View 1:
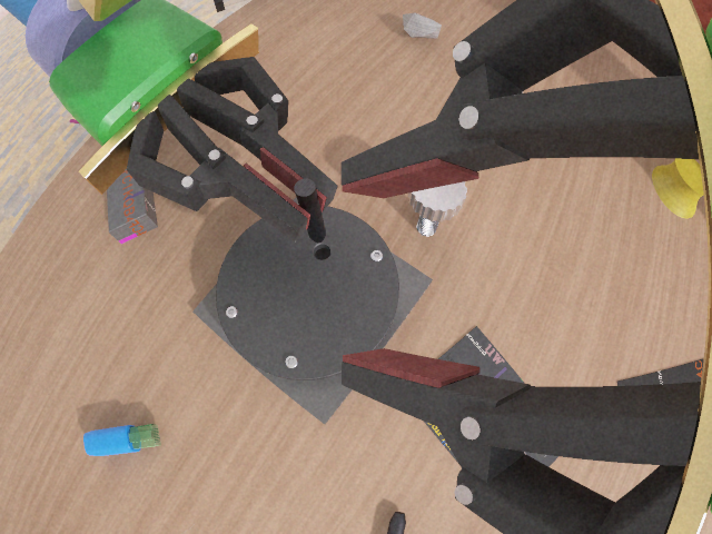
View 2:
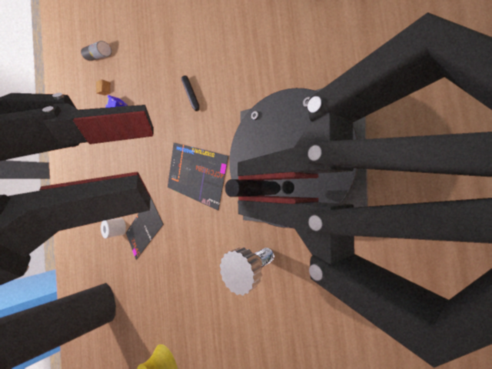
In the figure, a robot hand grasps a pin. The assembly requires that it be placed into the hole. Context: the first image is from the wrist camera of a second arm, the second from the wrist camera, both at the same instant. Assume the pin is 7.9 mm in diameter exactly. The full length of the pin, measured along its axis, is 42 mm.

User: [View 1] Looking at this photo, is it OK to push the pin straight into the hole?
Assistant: Yes. It's lined up and straight, so slide it straight in.
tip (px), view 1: (318,238)
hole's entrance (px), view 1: (322,251)
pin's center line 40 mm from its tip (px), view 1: (305,190)
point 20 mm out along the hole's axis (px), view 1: (317,232)
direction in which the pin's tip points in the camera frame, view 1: [0.04, 0.37, 0.93]
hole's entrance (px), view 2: (288,187)
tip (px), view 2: (277,188)
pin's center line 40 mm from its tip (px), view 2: (234,188)
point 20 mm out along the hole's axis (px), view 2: (273,188)
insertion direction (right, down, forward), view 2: [0.59, -0.02, 0.81]
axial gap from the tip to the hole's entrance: 15 mm
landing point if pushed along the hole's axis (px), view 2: (287,187)
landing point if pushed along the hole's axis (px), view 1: (321,251)
